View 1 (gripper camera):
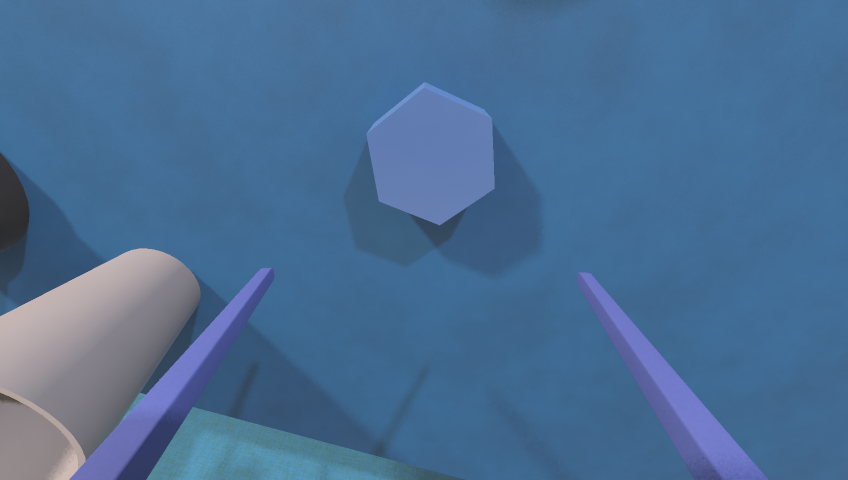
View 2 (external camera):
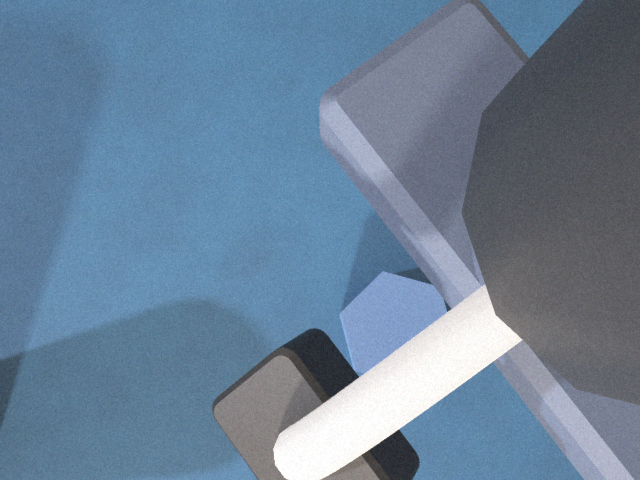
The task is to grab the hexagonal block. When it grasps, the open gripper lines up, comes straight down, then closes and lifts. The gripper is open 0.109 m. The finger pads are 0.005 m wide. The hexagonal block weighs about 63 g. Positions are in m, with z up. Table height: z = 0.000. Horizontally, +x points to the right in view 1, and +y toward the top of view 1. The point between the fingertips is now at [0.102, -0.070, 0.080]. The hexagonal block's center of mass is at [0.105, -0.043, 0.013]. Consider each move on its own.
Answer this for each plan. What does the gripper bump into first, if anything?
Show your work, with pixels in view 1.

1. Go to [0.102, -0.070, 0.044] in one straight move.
Path of the gripper's tip: [425, 274] to [425, 231]
Height above the table: 0.080 m to 0.044 m
Nothing is in the way.
Answer: Nothing

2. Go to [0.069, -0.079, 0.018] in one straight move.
Path of the gripper's tip: [425, 274] to [363, 224]
Height above the table: 0.080 m to 0.018 m
Nothing is in the way.
Answer: Nothing

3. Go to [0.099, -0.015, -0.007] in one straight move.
Path of the gripper's tip: [425, 274] to [421, 86]
Height above the table: 0.080 m to -0.007 m
After 0.095 m, a finger hits the table at [534, 94].
Answer: The table
